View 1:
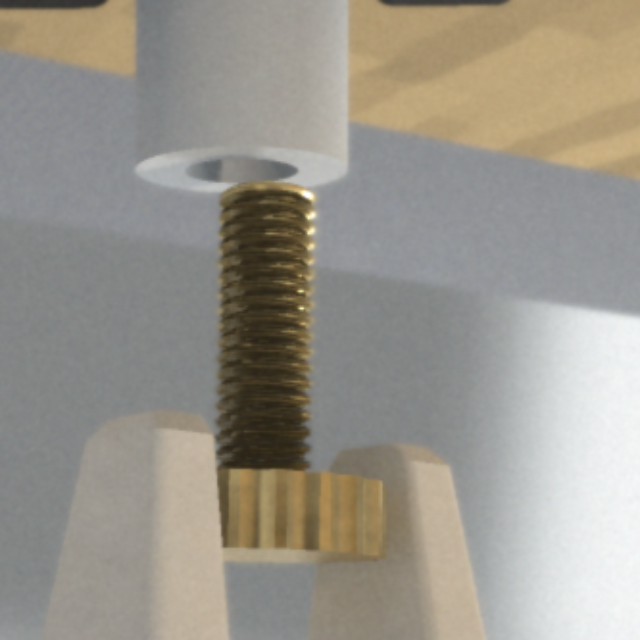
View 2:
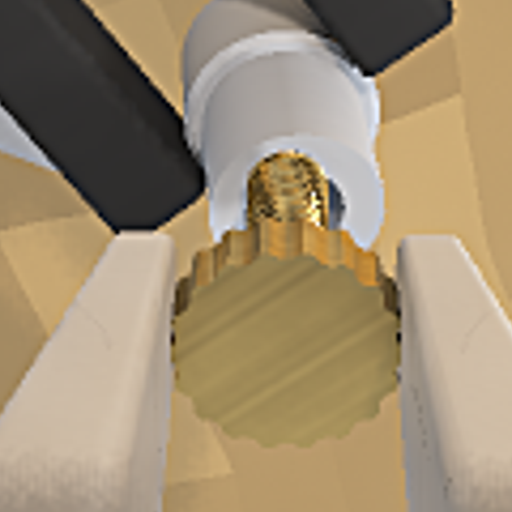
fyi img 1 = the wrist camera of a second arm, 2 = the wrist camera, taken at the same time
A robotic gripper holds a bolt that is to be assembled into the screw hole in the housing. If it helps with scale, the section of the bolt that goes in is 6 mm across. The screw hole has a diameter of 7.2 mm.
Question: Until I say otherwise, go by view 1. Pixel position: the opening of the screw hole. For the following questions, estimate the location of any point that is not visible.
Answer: (241, 171)
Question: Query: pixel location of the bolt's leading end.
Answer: (267, 195)
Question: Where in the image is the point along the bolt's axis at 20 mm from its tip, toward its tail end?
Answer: (261, 526)
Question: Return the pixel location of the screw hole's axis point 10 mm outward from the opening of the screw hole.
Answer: (241, 329)
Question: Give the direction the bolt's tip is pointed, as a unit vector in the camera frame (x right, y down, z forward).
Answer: [0.02, -0.99, 0.14]
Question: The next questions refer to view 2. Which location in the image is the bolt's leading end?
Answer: (287, 185)
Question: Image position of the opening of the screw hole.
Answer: (297, 211)
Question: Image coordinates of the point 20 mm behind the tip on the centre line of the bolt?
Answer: (286, 339)
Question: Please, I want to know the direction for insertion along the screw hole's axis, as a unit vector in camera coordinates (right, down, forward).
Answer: [-0.09, -0.58, 0.81]
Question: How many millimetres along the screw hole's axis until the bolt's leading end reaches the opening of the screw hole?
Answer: 2 mm
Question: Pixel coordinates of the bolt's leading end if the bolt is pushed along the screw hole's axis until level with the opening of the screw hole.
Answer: (285, 168)
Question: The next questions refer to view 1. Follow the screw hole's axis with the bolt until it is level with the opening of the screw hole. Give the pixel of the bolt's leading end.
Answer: (267, 158)
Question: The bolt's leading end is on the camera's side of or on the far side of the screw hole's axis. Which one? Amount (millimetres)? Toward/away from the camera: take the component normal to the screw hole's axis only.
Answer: Camera's side, 4 mm
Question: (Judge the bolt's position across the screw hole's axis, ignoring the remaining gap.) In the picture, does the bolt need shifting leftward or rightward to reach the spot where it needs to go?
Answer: It needs shifting leftward.
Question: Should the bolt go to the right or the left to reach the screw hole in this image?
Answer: The left
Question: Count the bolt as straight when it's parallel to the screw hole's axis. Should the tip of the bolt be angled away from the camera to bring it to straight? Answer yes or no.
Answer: no
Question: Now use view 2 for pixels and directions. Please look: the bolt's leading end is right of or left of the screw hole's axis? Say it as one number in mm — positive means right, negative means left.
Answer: 0
